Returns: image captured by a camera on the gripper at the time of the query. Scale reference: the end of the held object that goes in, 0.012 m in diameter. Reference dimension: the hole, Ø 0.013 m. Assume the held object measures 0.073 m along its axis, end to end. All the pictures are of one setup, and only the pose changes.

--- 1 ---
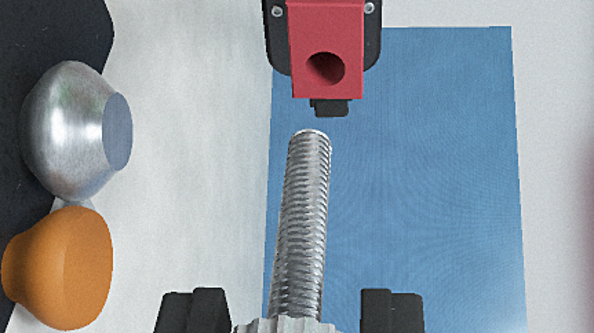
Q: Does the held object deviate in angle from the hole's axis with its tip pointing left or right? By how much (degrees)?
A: 1 degree left
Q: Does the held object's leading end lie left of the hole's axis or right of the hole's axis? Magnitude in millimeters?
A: 2.0 mm left
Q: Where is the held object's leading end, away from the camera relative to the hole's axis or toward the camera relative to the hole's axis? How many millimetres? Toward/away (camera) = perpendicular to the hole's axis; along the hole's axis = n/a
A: 0.5 mm toward
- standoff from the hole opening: 38.9 mm

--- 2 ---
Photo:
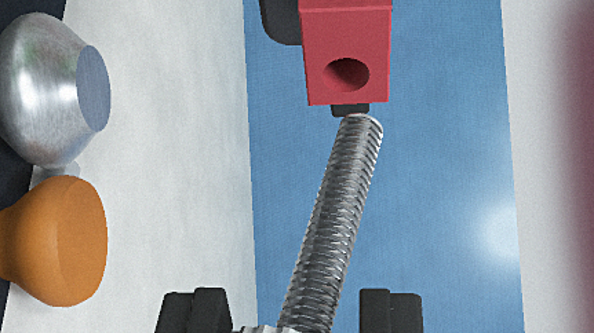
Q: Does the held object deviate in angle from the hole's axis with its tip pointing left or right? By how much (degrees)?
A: 15 degrees right
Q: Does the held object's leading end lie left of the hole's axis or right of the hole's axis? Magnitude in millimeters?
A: 3.4 mm right
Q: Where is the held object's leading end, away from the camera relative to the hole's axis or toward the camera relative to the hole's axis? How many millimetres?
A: 4.7 mm away
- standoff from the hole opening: 14.9 mm

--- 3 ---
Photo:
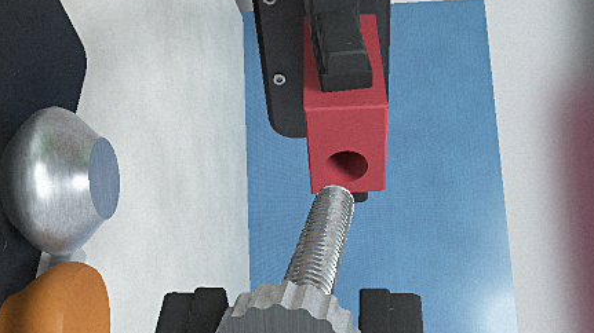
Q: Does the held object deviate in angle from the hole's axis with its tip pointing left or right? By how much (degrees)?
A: 8 degrees right
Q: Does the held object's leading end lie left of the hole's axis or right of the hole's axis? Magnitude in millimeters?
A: 4.0 mm left
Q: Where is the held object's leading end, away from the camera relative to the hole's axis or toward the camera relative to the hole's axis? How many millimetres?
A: 2.8 mm away
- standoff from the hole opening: 11.6 mm

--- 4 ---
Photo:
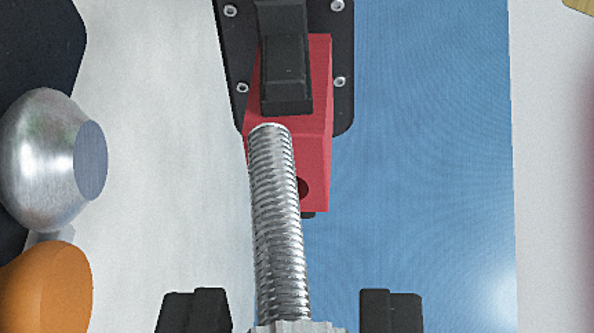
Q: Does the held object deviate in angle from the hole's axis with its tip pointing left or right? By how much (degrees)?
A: 9 degrees left
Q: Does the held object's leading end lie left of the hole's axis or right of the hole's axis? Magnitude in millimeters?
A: 6.9 mm left
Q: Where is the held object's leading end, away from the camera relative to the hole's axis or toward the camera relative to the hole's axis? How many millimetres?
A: 25.6 mm toward
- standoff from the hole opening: 4.6 mm
